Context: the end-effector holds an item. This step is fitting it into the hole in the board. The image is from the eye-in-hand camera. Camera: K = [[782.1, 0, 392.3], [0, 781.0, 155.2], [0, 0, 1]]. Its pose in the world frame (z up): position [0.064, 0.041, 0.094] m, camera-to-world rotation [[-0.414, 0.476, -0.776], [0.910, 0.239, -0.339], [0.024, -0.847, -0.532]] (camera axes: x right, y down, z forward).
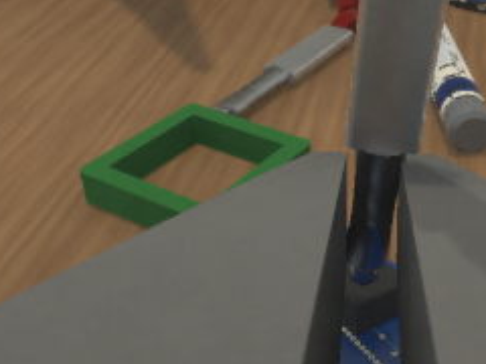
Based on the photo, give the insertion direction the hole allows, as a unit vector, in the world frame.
[0.00, 0.00, -1.00]
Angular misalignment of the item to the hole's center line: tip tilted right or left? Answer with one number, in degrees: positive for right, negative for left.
-5
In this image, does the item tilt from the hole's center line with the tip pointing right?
No
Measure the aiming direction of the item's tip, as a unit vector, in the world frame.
[-0.10, -0.15, -0.98]
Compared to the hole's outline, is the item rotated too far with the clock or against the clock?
with
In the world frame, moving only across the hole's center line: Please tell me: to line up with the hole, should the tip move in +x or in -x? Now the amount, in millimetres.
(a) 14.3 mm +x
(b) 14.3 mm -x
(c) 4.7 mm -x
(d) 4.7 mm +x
c
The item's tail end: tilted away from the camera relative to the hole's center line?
No
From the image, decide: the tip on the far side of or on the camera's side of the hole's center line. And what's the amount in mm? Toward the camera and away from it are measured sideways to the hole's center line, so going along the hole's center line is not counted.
5.0 mm to the camera's side
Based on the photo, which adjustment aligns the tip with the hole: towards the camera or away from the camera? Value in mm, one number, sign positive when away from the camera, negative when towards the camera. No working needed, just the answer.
5.0
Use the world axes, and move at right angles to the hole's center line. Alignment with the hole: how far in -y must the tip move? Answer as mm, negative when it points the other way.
1.8
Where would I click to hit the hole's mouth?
(365, 277)
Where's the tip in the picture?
(362, 280)
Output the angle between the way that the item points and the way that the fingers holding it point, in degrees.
65
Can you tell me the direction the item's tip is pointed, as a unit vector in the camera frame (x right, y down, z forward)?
[-0.12, 0.75, 0.65]
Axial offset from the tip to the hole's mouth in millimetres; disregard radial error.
3.8 mm
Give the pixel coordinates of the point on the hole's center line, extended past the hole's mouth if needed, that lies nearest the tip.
(365, 259)
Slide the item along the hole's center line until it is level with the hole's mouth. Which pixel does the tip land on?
(362, 298)
